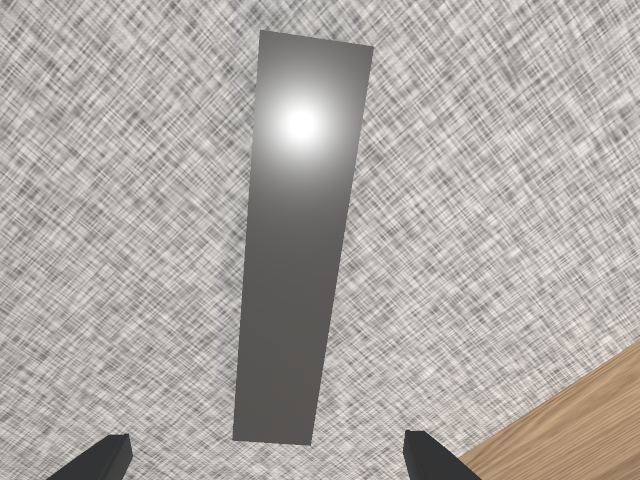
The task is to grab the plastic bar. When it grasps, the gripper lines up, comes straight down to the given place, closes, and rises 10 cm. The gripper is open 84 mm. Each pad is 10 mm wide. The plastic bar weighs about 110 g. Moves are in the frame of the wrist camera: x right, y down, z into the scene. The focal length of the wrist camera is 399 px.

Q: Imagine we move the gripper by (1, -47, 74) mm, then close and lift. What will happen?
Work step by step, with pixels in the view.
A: Open fingertips: (204, 270) and (374, 271)
Their height above the table: 4 mm
Way in: clear.
The fingers overlap it by 9 mm from their tips.
Width at the pads: 44 mm
Once gripped, the pads press on it about 5° from head-on.
Weight: about 110 g
Center of mass: (290, 272), 1 mm horizontally from the middle of where it's gripped
The pads can hold that.
Answer: It's held firmly, and lifts cleanly.
